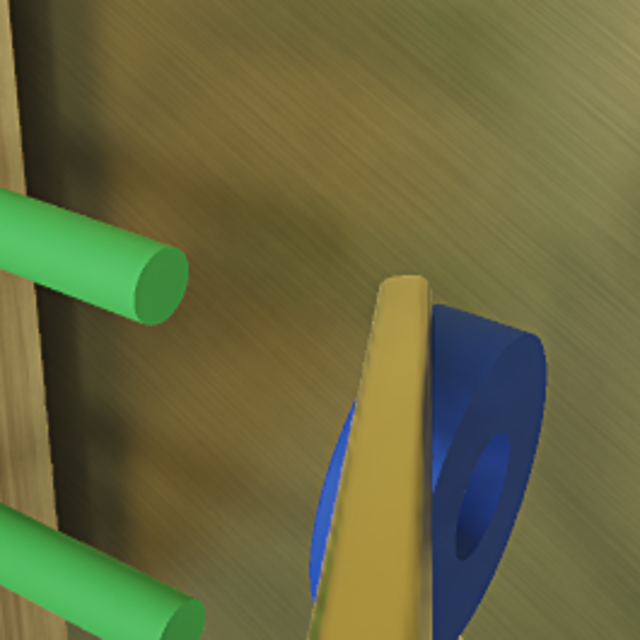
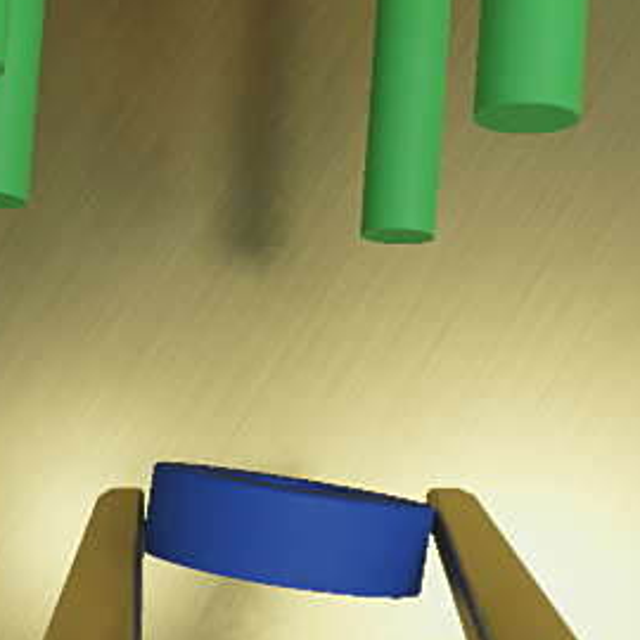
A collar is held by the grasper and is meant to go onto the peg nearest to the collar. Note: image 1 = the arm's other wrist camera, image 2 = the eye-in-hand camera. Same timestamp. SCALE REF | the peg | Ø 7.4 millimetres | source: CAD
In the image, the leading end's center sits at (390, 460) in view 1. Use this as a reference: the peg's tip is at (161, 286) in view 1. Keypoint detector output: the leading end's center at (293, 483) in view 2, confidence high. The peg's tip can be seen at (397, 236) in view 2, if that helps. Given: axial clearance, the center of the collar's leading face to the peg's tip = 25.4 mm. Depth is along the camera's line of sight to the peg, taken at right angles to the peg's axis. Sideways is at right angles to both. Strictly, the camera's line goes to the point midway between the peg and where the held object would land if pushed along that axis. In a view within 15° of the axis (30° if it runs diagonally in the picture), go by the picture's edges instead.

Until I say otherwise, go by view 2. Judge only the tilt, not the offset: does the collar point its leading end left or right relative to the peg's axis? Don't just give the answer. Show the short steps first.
Leading end at (293, 483)
10 mm back along its center line: (277, 583)
If it were straight, that would be at (285, 585)
The difference has a component of 8.9 px left
At about 10.24 px/mm, that's 8.9 / 10.24 = 0.9 mm
Its rear end leans asin(0.9 / 10) = 5° that way, so its leading end points right
=> Right

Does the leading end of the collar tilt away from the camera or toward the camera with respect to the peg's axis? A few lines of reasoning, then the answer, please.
If it were straight, the collar would be seen about 88° from end-on
It's seen about 93° from end-on
Its rear end leans 93 - 88 = 5° away from the camera, so its leading end points toward the camera
=> Toward

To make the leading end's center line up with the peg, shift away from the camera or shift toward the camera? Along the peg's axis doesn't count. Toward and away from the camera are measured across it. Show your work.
View 2: leading end at (293, 483), peg at (397, 236)
View 1: leading end at (390, 460), peg at (161, 286)
Let g be the gap along the axis, d the offset away from view 2's camera, and s the offset to the right in view 2
s ≈ -8.4 mm
In view 2 it looks 24.3 mm out along the axis: 0.98 g + 0.22 d + 0.01 s = 24.3
In view 1 it looks 7.1 mm across the axis (down is positive): -0.75 d - 0.66 s = 7.1
Solving: g = 25.3 mm, d = -2.1 mm
=> Away
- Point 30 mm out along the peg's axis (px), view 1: (442, 388)
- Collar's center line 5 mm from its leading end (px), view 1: (443, 481)
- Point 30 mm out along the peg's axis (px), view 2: (375, 537)
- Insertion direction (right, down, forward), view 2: [0.08, -1.00, 0.05]
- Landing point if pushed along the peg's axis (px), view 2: (312, 227)
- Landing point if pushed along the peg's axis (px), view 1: (162, 369)
